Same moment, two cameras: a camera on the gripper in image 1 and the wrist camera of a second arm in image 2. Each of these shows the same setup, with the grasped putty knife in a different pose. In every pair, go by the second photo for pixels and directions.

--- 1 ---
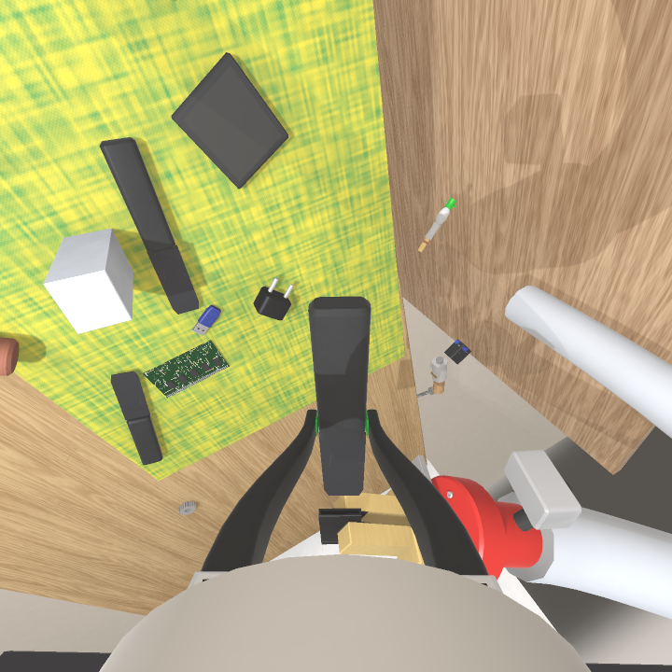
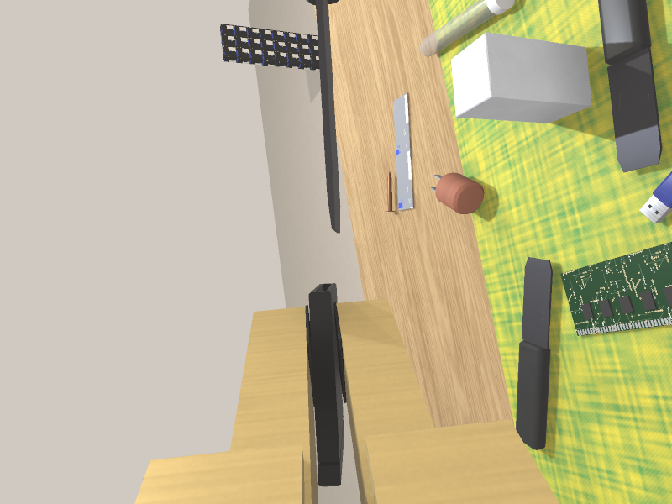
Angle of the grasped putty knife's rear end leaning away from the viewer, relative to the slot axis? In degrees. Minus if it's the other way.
1
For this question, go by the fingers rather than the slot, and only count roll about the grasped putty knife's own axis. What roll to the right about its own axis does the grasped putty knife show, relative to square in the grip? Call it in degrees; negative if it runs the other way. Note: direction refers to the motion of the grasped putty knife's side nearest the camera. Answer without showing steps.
0
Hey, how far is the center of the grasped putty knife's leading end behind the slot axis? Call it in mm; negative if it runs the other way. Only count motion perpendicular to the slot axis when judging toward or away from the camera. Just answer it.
-2.9
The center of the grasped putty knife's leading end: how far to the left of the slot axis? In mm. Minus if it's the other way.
-4.0
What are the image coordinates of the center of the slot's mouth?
(324, 287)
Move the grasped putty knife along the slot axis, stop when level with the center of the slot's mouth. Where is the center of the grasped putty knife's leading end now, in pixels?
(339, 287)
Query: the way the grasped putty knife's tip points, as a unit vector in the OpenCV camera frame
[0.06, 1.00, -0.01]

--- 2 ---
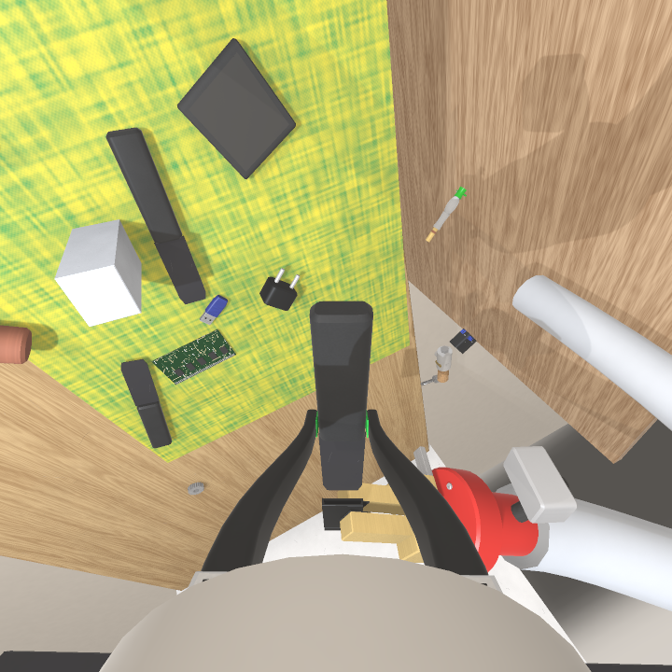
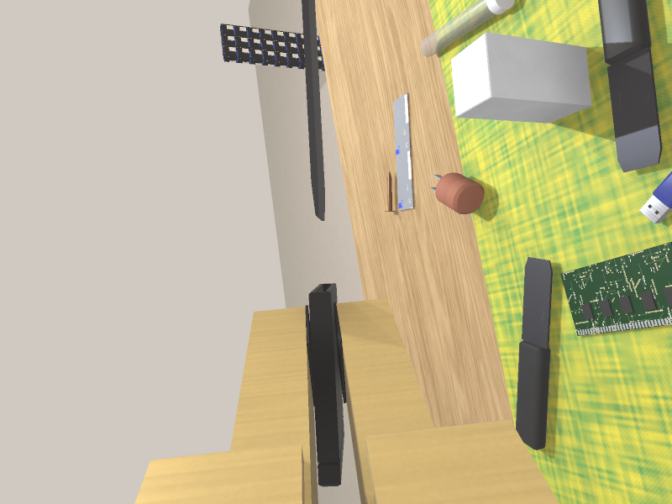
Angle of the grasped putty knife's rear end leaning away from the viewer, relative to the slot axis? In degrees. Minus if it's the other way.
0
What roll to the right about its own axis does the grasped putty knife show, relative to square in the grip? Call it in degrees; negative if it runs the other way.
0
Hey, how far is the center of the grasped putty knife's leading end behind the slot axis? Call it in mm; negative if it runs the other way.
0.0
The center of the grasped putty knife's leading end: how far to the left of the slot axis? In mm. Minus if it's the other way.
0.0
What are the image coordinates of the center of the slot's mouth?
(324, 287)
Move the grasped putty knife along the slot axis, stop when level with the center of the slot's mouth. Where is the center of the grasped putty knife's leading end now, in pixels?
(324, 287)
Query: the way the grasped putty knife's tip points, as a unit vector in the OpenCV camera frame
[0.05, 1.00, 0.00]
